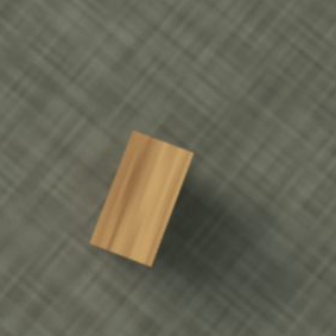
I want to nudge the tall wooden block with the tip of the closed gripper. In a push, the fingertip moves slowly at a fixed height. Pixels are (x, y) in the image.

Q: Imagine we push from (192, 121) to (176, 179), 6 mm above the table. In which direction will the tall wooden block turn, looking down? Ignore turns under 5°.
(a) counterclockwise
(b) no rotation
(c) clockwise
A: c
